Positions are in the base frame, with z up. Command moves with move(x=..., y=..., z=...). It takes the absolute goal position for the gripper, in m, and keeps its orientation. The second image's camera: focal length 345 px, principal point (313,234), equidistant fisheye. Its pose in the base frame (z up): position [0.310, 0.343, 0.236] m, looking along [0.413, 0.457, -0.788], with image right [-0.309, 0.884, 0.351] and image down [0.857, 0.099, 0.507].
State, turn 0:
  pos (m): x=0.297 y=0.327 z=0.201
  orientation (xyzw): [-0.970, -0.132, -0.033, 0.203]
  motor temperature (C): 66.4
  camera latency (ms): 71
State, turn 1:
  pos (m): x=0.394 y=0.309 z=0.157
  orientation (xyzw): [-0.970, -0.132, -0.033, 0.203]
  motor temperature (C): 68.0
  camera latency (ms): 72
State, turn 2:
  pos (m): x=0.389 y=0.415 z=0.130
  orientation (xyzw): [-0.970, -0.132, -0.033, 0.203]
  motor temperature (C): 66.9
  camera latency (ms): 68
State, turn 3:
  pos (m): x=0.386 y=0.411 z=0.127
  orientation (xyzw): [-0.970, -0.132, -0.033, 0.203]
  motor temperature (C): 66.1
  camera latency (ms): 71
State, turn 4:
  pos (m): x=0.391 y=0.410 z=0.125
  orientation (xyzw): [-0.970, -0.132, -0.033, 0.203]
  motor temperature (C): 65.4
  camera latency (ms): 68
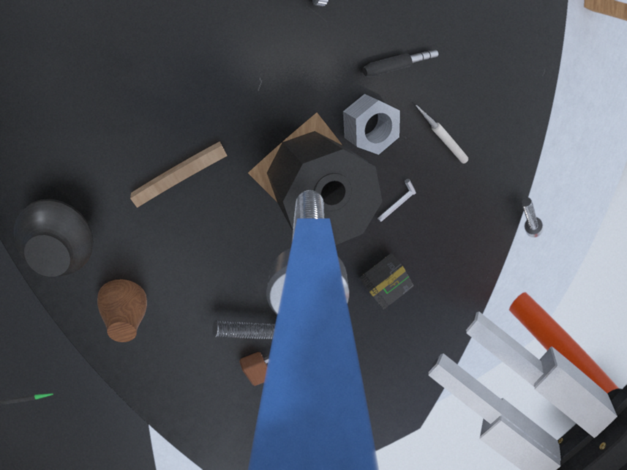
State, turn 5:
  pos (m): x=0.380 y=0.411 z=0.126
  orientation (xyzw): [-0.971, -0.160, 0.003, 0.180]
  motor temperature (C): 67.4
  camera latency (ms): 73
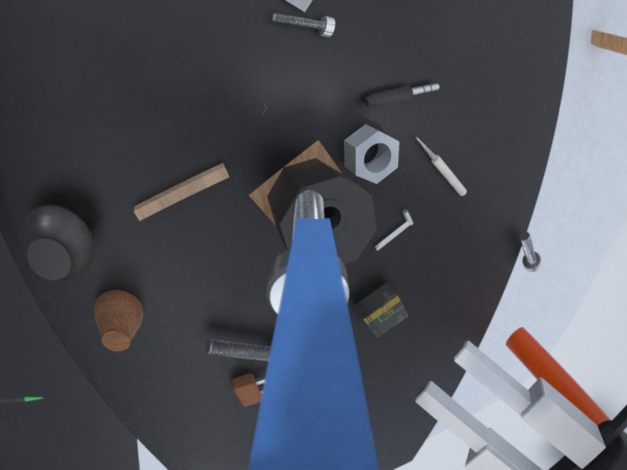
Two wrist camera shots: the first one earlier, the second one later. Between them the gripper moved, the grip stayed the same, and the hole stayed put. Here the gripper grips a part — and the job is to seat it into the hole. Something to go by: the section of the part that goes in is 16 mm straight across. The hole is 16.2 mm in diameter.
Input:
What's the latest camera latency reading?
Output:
73 ms
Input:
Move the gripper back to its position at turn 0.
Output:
move(x=0.297, y=0.327, z=0.201)
